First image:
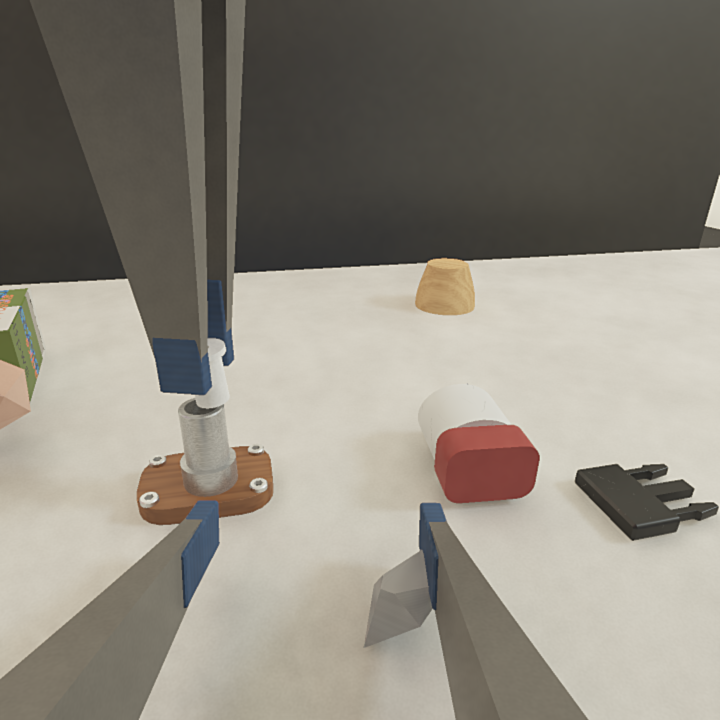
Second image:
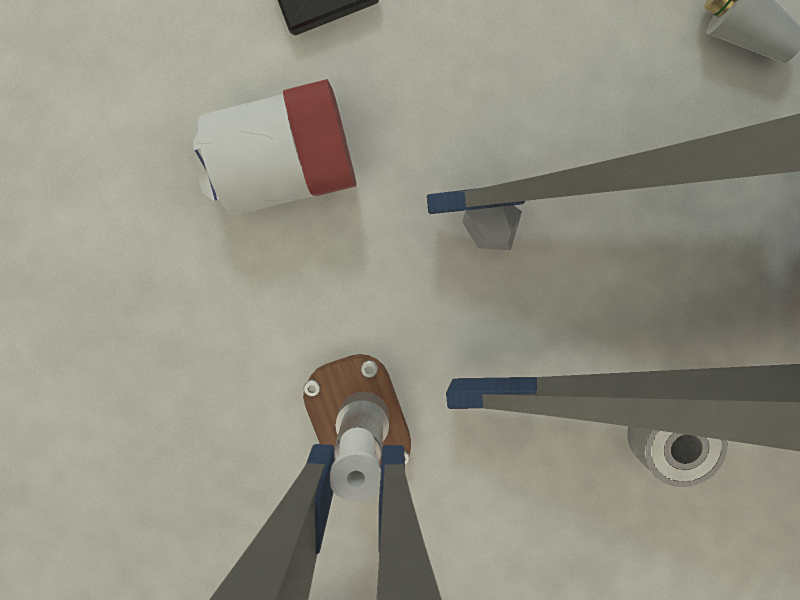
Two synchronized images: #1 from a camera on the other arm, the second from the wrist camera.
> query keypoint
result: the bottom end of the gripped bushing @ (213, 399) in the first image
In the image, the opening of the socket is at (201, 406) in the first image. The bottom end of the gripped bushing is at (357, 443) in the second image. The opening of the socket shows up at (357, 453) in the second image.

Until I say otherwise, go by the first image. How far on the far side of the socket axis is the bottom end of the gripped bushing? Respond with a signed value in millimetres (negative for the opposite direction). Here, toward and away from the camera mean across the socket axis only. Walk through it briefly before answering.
The first image: tip at (213, 399), socket at (201, 406)
The second image: tip at (357, 443), socket at (357, 453)
Let g be the gap along the axis, d the offset away from the first image's camera, and s the offset to the right in the first image
s ≈ 4.3 mm
In the first image it looks 1.8 mm out along the axis: 0.88 g + 0.48 d - 0.01 s = 1.8
In the second image it looks -0.6 mm across the axis (right is positive): -0.83 d - 0.56 s = -0.6
Solving: g = 3.3 mm, d = -2.2 mm
So: -2.2

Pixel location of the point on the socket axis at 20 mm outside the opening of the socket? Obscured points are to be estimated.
(194, 354)

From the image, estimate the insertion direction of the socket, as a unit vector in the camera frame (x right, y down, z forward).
[-0.01, 0.91, 0.42]

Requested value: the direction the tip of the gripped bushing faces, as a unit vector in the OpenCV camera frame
[0.07, 0.88, 0.46]

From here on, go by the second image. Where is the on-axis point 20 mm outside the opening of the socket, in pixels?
(352, 484)

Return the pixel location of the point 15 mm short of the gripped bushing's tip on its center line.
(356, 469)

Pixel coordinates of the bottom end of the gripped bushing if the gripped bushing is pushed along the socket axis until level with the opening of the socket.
(358, 439)

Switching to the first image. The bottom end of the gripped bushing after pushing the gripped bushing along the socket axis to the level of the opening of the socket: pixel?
(214, 407)

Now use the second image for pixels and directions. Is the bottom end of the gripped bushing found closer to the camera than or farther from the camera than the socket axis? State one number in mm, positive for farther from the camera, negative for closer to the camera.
-4.8

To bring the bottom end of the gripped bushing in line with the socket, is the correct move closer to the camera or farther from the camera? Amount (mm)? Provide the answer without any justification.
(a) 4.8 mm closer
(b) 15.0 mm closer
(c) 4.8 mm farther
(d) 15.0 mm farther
c
